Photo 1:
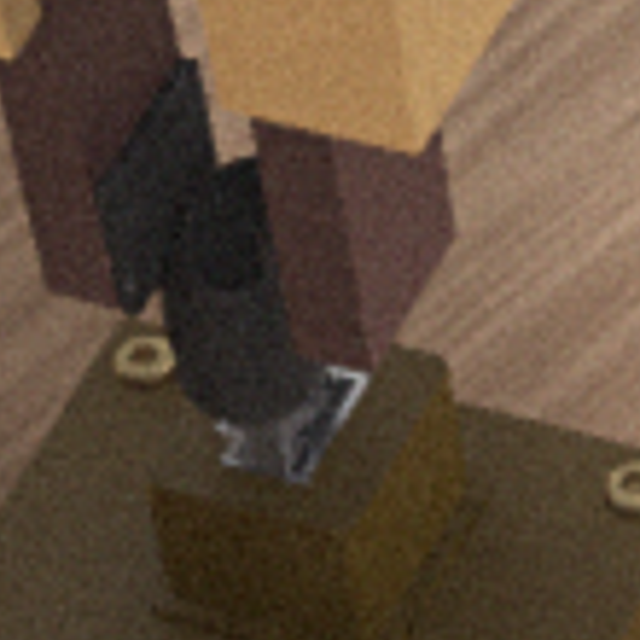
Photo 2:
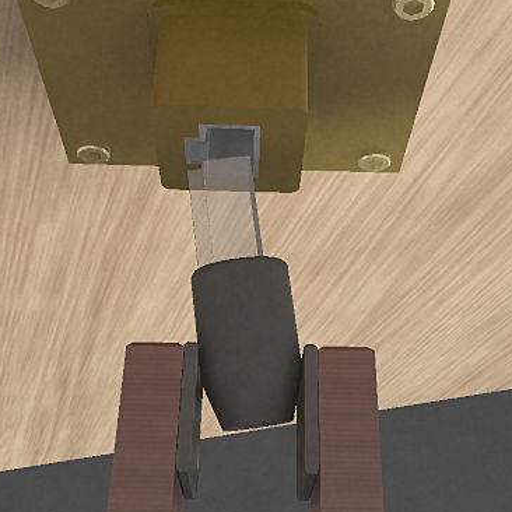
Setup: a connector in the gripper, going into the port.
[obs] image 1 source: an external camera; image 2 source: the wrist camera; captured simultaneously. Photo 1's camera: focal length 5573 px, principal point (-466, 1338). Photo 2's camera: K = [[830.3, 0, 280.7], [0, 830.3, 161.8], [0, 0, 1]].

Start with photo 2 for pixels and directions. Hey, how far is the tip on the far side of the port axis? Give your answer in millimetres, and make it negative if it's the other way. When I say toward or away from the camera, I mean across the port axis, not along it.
1
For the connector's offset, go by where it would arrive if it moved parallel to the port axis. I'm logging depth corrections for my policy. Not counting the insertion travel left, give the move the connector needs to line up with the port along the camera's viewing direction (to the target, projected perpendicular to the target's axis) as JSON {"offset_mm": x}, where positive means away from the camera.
{"offset_mm": -1}
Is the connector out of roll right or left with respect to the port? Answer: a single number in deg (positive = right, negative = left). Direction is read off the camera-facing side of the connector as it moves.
0.0
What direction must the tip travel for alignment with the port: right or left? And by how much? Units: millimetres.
0 mm
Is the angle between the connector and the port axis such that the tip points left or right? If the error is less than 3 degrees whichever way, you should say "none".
Left
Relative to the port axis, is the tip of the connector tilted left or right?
Left
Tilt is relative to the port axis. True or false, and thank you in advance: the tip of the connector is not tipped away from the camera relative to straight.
True
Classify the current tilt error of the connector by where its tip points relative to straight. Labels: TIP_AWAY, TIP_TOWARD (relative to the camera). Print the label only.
TIP_TOWARD
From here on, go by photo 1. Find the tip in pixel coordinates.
(279, 412)
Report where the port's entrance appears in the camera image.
(295, 419)
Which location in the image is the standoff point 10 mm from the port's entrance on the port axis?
(280, 343)
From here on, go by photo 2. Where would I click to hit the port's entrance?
(229, 152)
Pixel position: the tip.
(226, 170)
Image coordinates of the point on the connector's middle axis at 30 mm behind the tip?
(252, 383)
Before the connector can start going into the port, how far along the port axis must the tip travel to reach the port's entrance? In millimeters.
2 mm
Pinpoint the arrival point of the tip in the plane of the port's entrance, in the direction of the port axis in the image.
(227, 157)
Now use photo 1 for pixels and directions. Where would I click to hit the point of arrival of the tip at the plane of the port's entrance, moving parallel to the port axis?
(283, 429)
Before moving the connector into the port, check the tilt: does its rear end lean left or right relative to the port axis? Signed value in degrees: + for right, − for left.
0.1
